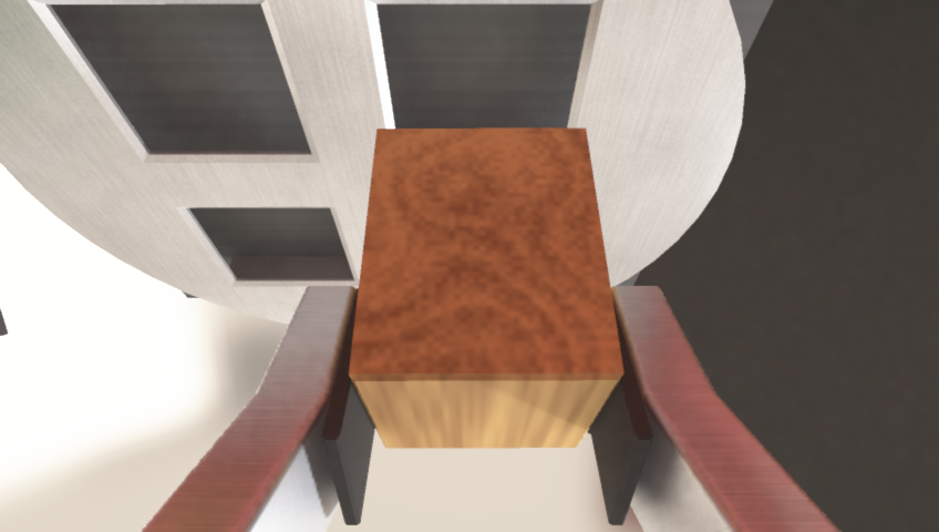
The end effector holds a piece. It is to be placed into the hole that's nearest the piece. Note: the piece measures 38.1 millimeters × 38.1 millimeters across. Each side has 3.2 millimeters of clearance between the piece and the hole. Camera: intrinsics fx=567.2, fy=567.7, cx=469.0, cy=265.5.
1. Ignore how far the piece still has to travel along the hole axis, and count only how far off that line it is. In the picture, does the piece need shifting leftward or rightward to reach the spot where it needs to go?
It needs shifting rightward.
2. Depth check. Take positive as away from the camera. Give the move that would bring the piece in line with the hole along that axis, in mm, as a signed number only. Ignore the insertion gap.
-0.7
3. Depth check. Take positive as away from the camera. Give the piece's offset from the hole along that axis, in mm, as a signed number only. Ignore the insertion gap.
+0.7
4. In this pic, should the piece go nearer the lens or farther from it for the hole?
Nearer
